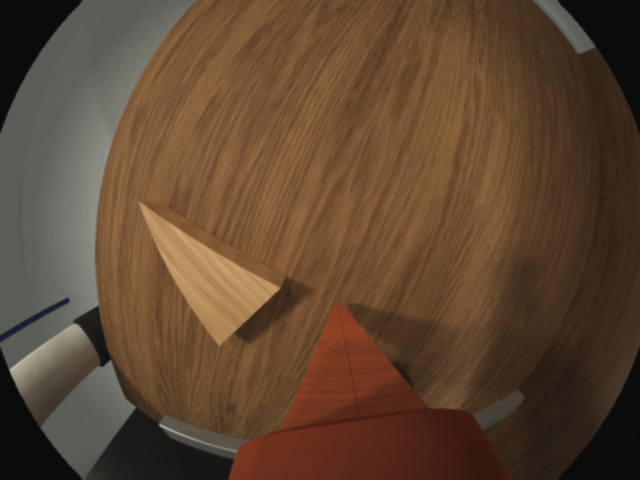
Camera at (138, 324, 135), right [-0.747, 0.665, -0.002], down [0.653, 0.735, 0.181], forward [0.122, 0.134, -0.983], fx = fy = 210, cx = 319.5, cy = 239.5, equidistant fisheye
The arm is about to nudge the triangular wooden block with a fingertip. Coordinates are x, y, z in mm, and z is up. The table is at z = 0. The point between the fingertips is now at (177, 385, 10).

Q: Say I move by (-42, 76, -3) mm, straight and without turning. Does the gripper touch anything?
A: No

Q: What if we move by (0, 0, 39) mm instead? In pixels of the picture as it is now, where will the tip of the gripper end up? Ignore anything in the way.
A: (343, 346)

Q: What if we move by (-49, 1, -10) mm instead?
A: (390, 261)

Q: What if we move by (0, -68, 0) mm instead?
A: (266, 236)

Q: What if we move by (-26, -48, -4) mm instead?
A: (318, 230)

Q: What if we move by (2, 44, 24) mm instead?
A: (379, 368)

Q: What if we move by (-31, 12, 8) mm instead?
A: (386, 298)
